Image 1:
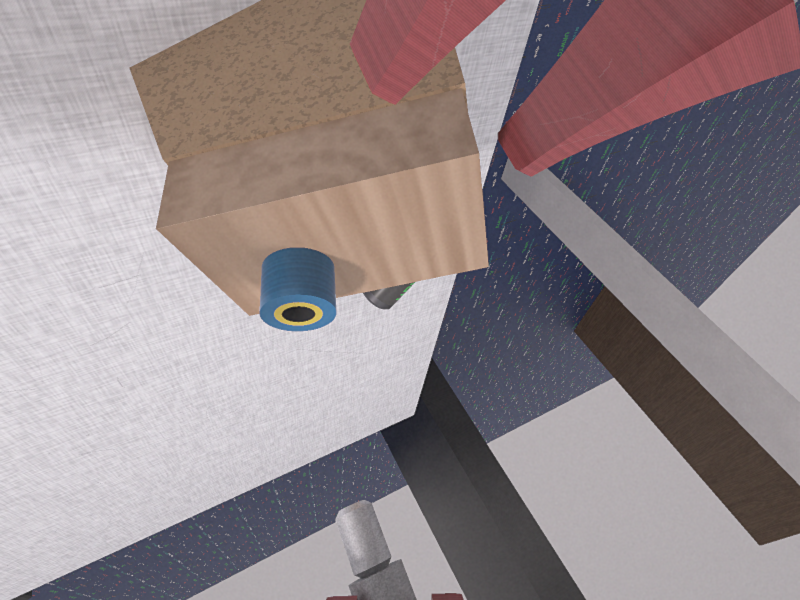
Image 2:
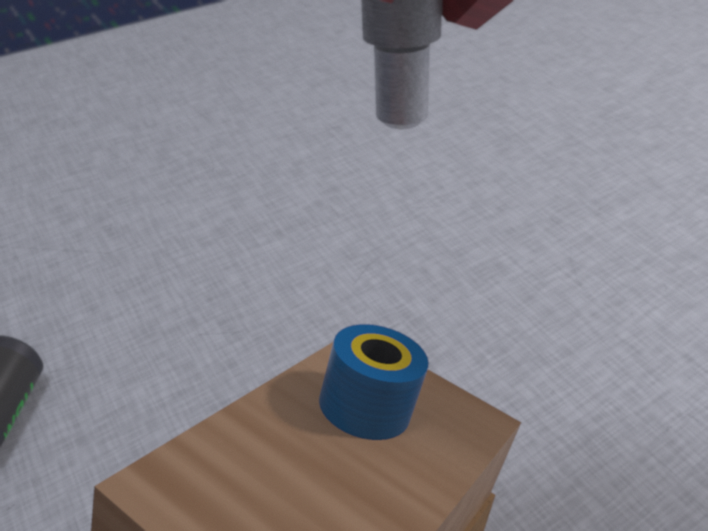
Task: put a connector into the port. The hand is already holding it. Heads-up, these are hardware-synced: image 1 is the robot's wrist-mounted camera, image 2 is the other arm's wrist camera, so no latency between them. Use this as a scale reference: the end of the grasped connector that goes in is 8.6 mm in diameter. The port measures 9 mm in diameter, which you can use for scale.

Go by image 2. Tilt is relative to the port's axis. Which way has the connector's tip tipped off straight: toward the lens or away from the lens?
Away from the lens, by 11°.
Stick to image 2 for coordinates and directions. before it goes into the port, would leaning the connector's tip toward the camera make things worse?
no
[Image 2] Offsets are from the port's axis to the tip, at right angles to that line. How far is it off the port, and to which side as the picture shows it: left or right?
7.8 mm to the left
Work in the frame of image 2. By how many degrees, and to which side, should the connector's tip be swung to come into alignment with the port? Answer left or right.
14 degrees, left
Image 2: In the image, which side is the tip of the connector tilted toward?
Right
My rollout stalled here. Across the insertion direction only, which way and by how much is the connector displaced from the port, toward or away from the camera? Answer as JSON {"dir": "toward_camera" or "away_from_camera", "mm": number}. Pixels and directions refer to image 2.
{"dir": "toward_camera", "mm": 8.5}
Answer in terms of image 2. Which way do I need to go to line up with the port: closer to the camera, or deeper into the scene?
Deeper into the scene.
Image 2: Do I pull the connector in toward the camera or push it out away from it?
Push it out away from the camera, 8.5 mm.
